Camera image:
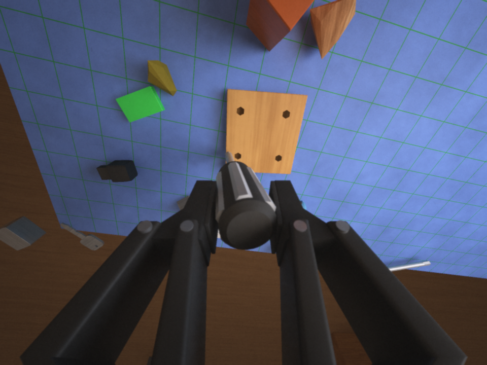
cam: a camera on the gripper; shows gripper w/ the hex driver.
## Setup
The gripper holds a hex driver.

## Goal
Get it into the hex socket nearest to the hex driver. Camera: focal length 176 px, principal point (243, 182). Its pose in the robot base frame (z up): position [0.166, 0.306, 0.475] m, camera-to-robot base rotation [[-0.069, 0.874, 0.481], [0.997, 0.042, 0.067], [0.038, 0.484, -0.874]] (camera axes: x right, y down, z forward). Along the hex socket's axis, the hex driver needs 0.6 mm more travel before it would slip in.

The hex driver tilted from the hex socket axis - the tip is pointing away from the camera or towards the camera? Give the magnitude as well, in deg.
7 deg away
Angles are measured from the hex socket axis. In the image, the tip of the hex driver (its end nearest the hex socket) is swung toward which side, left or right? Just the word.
left
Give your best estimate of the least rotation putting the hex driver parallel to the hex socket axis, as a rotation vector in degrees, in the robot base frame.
[6, 7, 0]
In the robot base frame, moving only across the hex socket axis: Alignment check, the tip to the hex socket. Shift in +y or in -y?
+y
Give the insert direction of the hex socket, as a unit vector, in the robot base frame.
[0.00, 0.00, -1.00]
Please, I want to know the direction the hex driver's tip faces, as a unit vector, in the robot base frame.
[0.13, -0.10, -0.99]
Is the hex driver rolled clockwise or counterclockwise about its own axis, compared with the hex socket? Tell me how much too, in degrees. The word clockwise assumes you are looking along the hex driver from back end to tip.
Can't tell exactly from this view: somewhere between 9 deg clockwise and 28 deg counterclockwise. A closer look or another angle would help.
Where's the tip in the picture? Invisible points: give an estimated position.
(228, 154)
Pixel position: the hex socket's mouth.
(237, 156)
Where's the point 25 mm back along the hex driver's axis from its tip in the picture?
(230, 160)
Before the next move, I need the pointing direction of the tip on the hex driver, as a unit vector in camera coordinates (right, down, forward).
[-0.14, -0.37, 0.92]
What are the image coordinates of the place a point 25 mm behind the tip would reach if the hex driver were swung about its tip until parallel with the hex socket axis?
(227, 163)
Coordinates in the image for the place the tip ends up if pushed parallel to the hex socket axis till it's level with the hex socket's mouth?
(228, 154)
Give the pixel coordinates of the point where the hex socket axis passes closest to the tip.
(237, 156)
